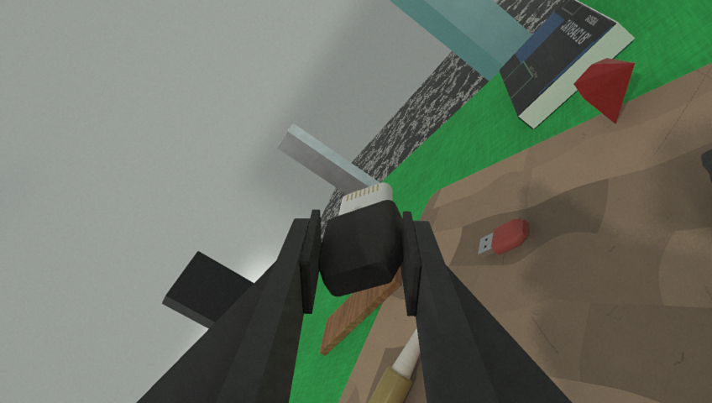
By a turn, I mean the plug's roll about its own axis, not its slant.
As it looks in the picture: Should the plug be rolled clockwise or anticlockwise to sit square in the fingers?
Clockwise

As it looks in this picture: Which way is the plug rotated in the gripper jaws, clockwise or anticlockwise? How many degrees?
Anticlockwise, 26°
